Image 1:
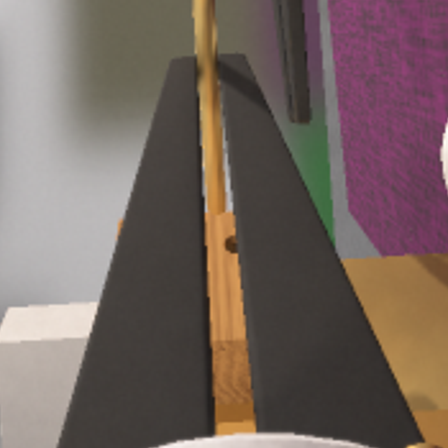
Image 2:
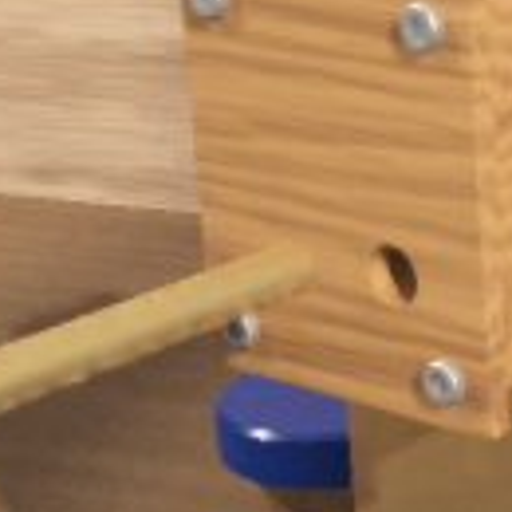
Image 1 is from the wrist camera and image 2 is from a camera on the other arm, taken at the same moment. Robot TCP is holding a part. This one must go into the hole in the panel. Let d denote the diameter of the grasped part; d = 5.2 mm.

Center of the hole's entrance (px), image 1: [237, 244]
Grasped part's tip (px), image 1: [216, 207]
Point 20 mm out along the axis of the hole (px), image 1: [233, 181]
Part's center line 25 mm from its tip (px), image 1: [211, 125]
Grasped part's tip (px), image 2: [297, 266]
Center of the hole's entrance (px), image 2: [392, 276]
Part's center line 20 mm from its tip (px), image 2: [129, 330]
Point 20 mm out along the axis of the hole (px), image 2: [243, 336]
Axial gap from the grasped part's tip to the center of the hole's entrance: 12 mm
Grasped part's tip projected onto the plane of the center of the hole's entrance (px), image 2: [387, 232]
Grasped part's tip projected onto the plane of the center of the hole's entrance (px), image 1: [219, 246]
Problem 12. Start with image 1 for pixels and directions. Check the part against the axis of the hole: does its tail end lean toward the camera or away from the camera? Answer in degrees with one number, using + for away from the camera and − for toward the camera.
0
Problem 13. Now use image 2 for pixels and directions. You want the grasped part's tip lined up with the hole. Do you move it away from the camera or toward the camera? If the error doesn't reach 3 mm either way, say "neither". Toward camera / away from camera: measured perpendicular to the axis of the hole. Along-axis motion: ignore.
neither
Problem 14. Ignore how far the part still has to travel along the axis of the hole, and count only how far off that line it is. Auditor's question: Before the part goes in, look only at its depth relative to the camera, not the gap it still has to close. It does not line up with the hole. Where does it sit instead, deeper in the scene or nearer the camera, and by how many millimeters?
Nearer the camera, 2 mm
